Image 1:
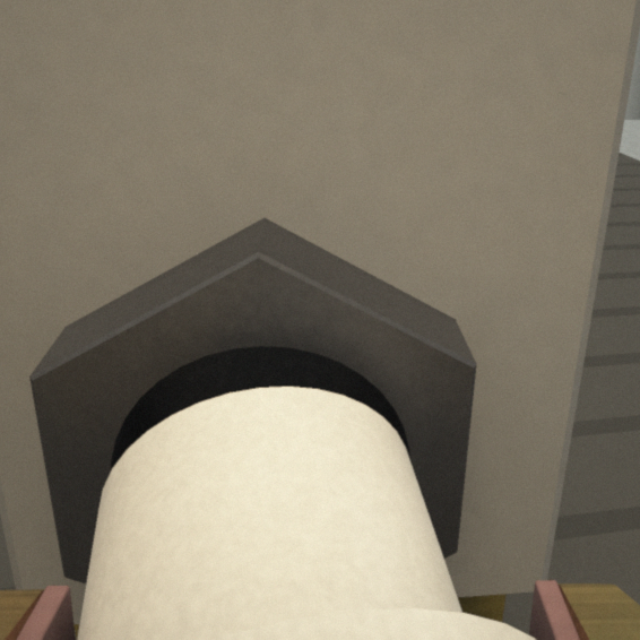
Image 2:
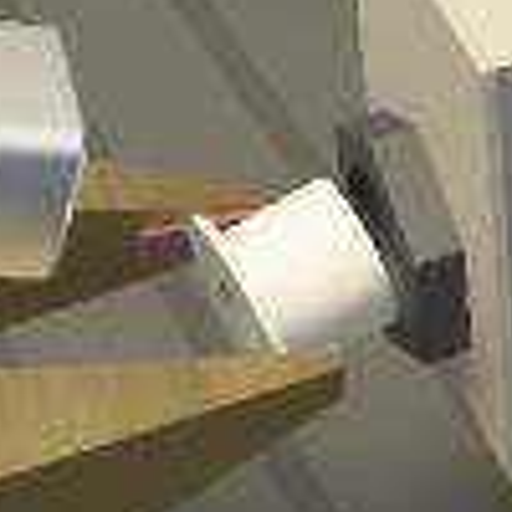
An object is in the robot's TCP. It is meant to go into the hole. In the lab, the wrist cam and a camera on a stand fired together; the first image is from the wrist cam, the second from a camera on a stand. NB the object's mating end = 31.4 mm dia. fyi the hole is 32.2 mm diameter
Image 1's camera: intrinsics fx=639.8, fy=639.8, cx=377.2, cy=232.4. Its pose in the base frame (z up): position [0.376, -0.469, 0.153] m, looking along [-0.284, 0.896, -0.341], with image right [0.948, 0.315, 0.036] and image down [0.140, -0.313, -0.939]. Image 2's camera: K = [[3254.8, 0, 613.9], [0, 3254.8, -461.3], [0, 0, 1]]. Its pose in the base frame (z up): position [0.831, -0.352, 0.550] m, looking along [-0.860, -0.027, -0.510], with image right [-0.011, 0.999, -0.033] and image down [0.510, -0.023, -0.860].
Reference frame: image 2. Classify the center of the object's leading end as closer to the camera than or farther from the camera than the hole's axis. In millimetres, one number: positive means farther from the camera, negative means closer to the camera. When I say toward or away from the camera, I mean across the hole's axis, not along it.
-0.1
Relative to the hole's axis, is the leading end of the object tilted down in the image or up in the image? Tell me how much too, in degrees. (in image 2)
12 deg up
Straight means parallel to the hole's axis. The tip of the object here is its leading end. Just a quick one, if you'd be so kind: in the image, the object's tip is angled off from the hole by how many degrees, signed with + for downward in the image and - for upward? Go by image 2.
-12°
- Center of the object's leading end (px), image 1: (263, 503)
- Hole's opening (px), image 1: (264, 475)
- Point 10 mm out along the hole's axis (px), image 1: (259, 549)
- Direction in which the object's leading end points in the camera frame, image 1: [-0.23, -0.48, 0.85]
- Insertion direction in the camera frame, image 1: [-0.11, -0.34, 0.93]
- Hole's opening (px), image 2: (377, 242)
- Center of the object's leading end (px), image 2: (357, 249)
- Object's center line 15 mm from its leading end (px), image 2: (291, 287)
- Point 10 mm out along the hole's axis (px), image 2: (329, 258)
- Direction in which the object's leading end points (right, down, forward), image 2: [0.84, -0.42, 0.35]
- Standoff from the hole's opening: 4.2 mm
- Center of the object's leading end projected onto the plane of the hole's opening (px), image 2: (377, 242)
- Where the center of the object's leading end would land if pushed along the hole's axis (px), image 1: (265, 474)
